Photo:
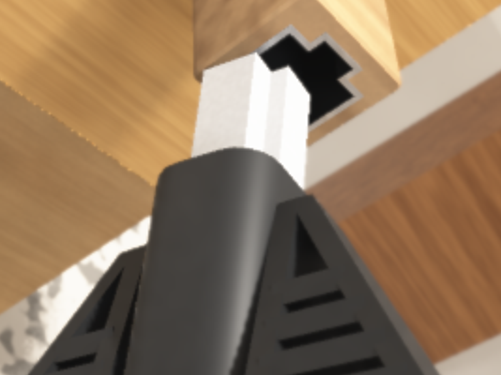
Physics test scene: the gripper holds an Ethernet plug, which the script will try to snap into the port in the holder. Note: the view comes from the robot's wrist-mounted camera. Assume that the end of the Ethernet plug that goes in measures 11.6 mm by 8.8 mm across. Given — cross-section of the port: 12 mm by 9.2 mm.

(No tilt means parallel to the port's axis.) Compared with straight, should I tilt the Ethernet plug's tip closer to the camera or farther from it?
Farther from the camera.
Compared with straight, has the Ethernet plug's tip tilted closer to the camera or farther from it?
Closer to the camera.
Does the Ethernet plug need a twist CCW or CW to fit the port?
It needs an 11° twist CCW.
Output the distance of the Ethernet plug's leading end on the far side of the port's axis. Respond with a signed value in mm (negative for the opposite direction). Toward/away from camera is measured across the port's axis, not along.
0.4
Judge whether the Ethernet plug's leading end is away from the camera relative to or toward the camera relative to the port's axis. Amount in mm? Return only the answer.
0.4 mm away
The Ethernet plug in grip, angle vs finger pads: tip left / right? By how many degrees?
3° right
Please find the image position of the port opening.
(299, 81)
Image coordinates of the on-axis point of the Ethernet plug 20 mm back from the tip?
(240, 240)
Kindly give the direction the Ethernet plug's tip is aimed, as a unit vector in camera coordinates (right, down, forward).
[0.06, -0.87, 0.49]
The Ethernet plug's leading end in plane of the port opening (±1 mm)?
Yes
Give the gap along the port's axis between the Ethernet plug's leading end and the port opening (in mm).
0.9
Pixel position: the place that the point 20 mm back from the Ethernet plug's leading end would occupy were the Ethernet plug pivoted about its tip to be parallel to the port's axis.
(266, 227)
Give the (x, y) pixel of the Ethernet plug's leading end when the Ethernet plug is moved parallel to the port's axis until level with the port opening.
(256, 88)
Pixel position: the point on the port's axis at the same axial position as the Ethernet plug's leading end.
(300, 87)
